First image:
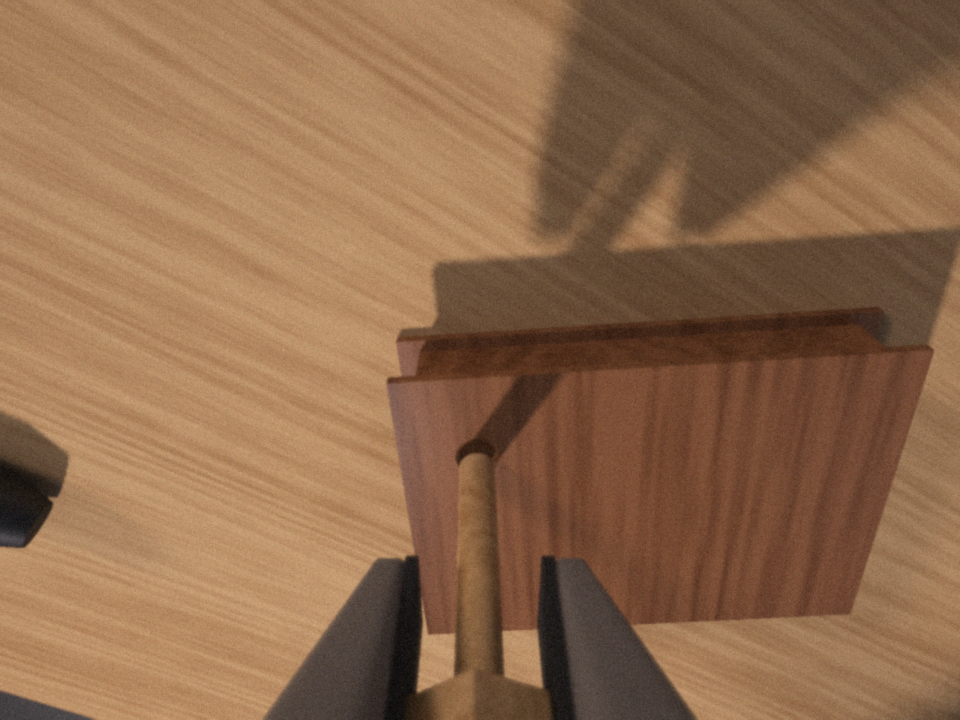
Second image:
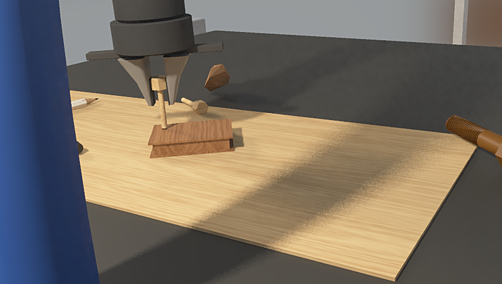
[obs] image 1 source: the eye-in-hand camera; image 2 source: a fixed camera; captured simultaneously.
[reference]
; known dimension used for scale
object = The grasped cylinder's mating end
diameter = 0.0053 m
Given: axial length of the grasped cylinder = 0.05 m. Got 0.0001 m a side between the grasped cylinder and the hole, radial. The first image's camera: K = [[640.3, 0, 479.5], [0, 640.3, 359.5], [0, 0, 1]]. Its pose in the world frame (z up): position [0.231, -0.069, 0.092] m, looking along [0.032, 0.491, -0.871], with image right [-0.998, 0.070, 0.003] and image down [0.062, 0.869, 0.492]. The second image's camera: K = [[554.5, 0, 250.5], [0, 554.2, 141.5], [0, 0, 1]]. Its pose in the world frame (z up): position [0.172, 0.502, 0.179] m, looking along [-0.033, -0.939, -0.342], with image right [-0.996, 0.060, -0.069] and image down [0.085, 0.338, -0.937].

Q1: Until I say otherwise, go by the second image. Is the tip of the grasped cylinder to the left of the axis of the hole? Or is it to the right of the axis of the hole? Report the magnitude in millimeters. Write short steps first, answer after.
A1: Leading end at (164, 127), hole at (165, 128)
Gap along the axis ≈ 1.3 mm
Pushed straight in, it lands at (164, 128)
Its miss has a component of 0.2 px to the left
Scale that way ≈ 1.05 px/mm
Offset = 0.2 / 1.05 = 0.2 mm
So: left, 0.2 mm
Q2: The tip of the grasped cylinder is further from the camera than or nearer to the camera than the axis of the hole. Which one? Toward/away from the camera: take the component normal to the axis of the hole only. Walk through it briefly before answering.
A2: The second image: leading end at (164, 127), hole at (165, 128)
The first image: leading end at (477, 467), hole at (477, 457)
Let g be the gap along the axis, d the offset away from the second image's camera, and s the offset to the right in the second image
s ≈ -0.2 mm
In the second image it looks 1.0 mm out along the axis: 0.95 g + 0.3 d = 1.0
In the first image it looks 1.5 mm out along the axis: 0.62 g - 0.77 d - 0.15 s = 1.5
Solving: g = 1.3 mm, d = -0.8 mm
So: nearer
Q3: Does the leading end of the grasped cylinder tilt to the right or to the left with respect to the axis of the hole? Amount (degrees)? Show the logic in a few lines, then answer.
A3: Leading end at (164, 127)
30 mm back along its center line: (161, 97)
If it were straight, that would be at (160, 97)
The difference has a component of 0.2 px to the right
At about 1.08 px/mm, that's 0.2 / 1.08 = 0.2 mm
Its back end leans asin(0.2 / 30) = 0° that way
So: 0°
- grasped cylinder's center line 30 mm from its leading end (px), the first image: (478, 641)
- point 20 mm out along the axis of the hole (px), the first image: (477, 557)
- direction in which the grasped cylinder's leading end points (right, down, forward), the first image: [-0.01, -0.49, 0.87]
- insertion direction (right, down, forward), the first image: [0.00, -0.49, 0.87]
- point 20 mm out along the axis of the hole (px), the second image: (162, 108)
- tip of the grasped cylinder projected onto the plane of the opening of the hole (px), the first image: (477, 461)
